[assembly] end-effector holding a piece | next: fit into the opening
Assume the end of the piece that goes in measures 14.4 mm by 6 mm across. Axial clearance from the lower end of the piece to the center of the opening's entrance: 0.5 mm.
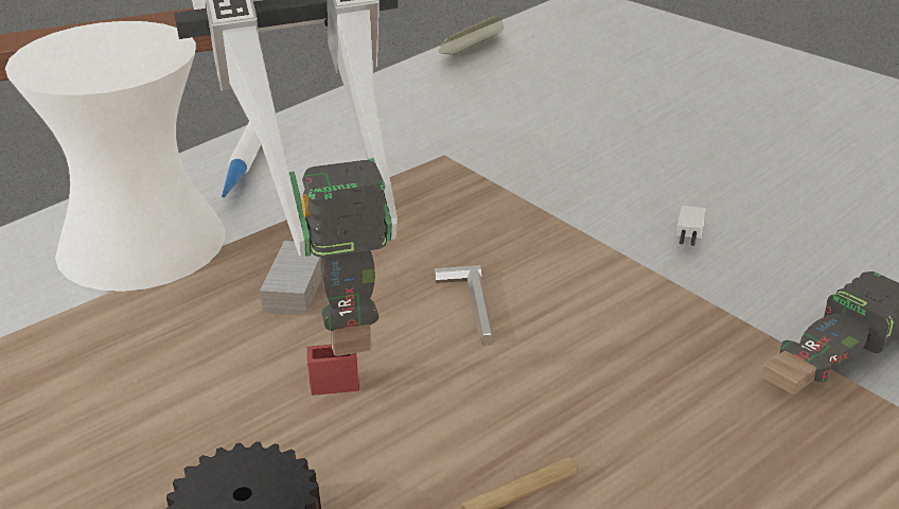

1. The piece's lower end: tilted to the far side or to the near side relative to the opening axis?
far side
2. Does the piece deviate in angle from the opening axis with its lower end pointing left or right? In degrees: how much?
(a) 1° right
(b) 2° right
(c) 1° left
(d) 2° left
d
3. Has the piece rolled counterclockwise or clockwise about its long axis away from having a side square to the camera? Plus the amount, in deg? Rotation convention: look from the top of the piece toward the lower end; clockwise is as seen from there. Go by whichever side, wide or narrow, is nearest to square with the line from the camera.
counterclockwise, 10°
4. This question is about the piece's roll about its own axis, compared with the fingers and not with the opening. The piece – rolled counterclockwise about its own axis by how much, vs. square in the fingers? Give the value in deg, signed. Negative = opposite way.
0
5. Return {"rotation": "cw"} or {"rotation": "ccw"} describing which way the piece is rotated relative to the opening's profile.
{"rotation": "ccw"}
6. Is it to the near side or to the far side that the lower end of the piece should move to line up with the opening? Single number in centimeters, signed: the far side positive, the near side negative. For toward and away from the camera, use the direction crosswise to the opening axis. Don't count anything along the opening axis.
0.0
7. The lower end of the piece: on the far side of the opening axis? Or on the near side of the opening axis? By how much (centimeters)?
0.0 cm
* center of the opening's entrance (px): [331, 352]
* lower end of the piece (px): [351, 348]
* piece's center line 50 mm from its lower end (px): [346, 240]
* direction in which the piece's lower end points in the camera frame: [-0.02, 0.81, 0.59]
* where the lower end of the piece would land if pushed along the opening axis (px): [351, 349]
